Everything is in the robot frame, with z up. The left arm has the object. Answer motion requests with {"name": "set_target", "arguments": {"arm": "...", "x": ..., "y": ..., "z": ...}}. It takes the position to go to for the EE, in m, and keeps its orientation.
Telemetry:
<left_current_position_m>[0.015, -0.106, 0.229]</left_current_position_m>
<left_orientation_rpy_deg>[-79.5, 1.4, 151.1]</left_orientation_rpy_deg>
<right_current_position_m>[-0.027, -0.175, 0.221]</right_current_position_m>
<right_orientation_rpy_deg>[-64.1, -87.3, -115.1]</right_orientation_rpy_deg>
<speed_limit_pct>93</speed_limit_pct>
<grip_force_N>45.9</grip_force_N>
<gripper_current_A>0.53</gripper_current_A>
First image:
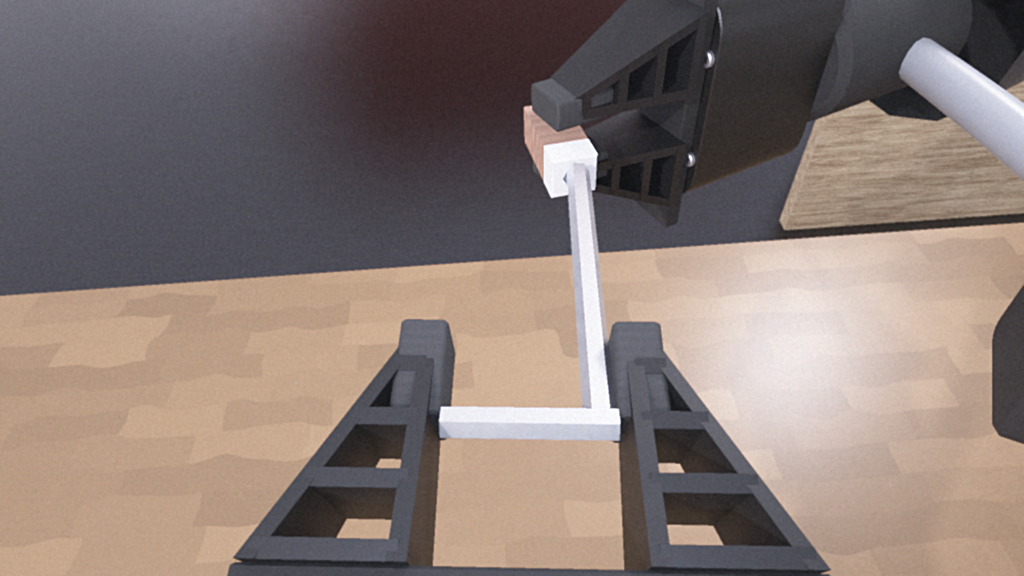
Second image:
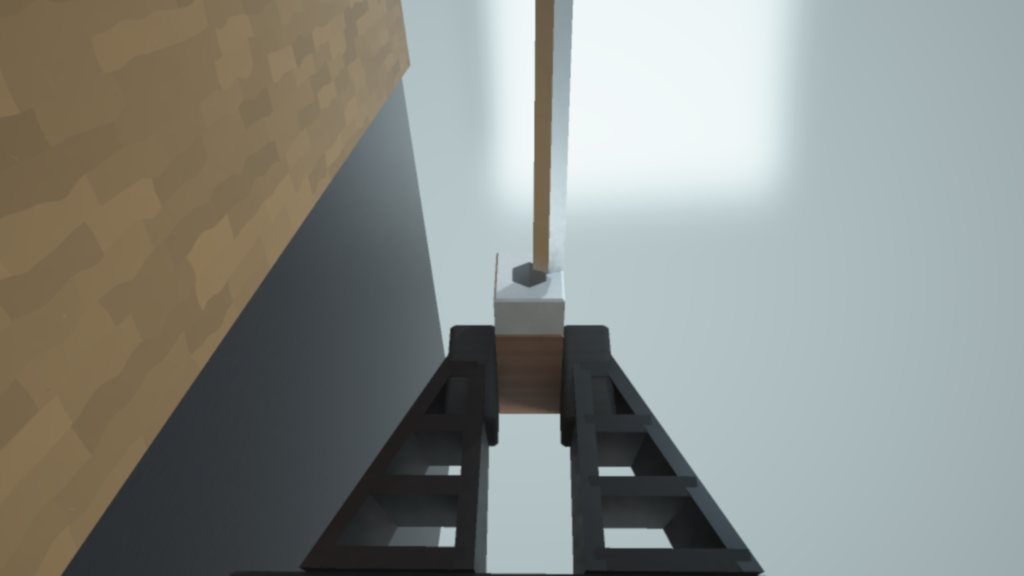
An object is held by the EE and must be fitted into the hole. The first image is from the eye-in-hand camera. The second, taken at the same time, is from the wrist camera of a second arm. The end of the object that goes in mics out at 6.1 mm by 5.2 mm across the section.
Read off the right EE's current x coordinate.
-0.027 m
